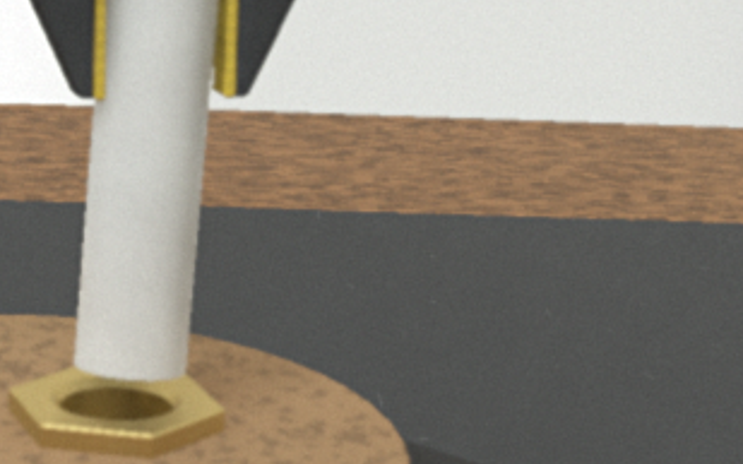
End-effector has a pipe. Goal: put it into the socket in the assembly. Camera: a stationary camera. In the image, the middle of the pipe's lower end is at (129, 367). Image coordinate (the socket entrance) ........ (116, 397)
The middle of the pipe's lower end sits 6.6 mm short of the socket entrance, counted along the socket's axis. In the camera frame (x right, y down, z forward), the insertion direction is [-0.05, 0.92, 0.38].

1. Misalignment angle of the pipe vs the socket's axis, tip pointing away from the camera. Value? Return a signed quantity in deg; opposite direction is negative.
-7
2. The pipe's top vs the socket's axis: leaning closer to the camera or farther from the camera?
farther
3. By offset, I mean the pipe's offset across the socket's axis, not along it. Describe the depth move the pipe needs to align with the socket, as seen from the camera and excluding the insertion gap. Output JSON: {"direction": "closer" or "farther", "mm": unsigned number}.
{"direction": "farther", "mm": 2.9}
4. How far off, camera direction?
2.9 mm too close to the camera.
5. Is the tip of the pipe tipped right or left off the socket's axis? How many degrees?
left, 3 deg
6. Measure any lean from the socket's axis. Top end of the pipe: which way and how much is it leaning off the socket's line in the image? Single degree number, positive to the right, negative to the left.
3°
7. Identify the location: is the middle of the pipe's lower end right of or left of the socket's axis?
right
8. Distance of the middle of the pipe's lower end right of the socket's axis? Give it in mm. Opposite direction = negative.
+2.2
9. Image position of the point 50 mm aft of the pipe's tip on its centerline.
(153, 75)
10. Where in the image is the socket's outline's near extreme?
(115, 417)
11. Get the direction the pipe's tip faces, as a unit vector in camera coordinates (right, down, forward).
[-0.09, 0.96, 0.27]
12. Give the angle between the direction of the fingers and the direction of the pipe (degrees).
5 deg
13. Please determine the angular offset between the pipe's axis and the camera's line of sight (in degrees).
78 deg
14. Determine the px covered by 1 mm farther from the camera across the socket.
1.9
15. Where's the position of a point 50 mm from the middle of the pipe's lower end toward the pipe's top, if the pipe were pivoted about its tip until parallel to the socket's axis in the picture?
(139, 79)
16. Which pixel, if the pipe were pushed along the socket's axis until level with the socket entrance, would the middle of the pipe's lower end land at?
(128, 404)
